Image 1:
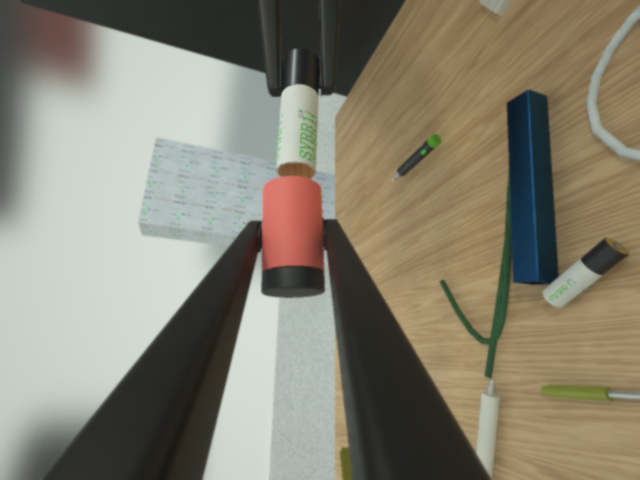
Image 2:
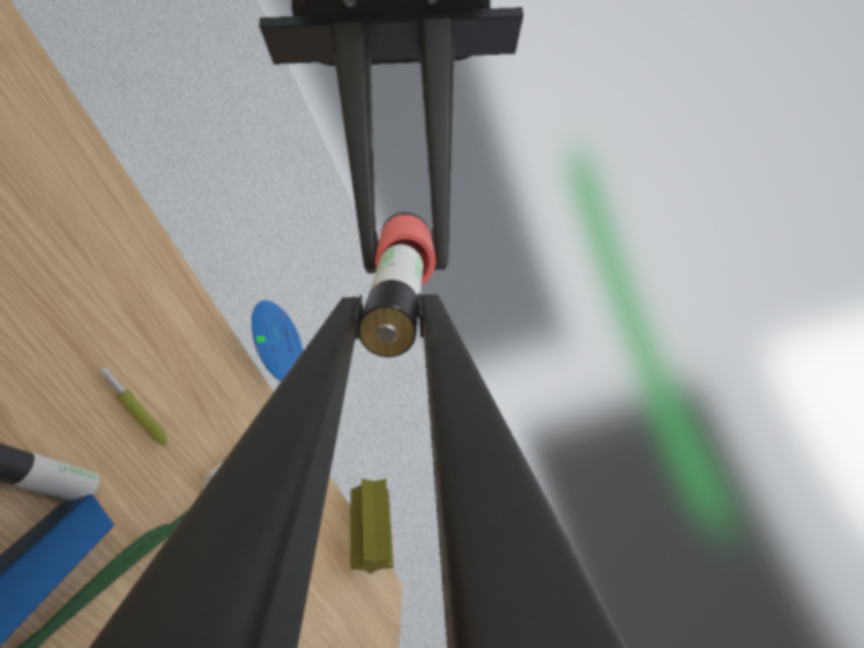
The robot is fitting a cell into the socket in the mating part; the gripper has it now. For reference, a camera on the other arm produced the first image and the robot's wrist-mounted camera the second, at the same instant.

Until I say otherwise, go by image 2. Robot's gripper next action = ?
Swing the cell's back end 3.5° to the right, pivoting on its tip. Shift the cell 1.5 mm to the right. Then slide it straight in.
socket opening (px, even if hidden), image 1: (292, 189)
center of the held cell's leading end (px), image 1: (295, 172)
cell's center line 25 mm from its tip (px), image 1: (299, 114)
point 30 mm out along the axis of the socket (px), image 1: (291, 117)
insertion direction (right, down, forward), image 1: [0.03, 0.96, -0.29]
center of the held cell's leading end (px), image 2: (401, 265)
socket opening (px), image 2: (405, 262)
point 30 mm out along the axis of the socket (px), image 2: (405, 293)
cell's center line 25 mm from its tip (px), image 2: (395, 293)
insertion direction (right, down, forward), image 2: [-0.05, -0.41, 0.91]
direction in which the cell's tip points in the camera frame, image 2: [0.01, -0.43, 0.90]
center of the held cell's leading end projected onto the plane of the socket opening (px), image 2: (401, 260)
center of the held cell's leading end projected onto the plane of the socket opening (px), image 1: (296, 187)
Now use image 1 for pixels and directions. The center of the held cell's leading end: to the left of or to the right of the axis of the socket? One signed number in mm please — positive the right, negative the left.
+1.4
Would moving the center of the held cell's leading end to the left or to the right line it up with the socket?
left
